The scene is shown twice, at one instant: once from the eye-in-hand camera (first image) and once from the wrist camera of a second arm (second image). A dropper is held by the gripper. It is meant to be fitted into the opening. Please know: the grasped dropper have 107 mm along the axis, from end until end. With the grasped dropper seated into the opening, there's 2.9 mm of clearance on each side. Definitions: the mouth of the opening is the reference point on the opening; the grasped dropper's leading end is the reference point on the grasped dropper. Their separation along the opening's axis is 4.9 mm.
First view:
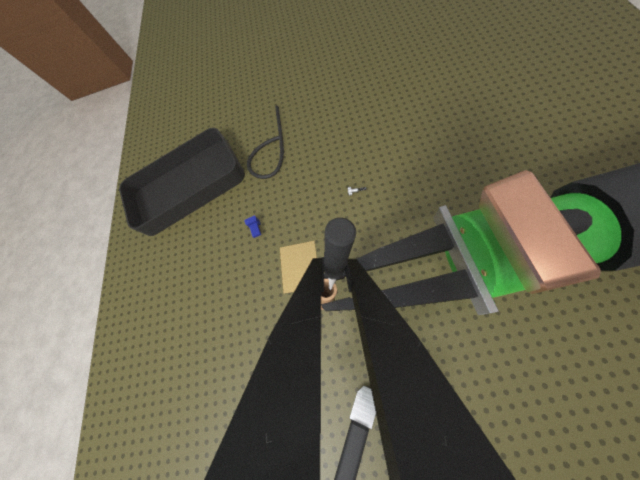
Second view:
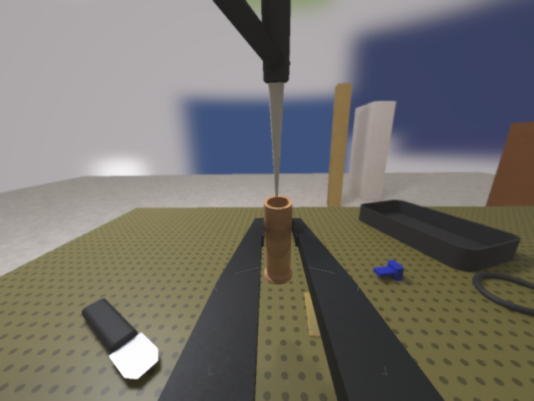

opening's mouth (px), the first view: (326, 289)
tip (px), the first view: (330, 288)
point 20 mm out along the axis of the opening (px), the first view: (326, 284)
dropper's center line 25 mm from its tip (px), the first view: (331, 281)
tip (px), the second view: (276, 196)
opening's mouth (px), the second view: (277, 201)
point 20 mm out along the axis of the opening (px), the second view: (277, 168)
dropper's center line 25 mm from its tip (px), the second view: (276, 150)
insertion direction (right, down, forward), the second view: [0.03, 0.88, 0.47]
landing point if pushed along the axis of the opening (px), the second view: (276, 204)
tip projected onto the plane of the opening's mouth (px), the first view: (330, 289)
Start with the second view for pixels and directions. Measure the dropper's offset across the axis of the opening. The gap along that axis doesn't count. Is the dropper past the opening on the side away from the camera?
No
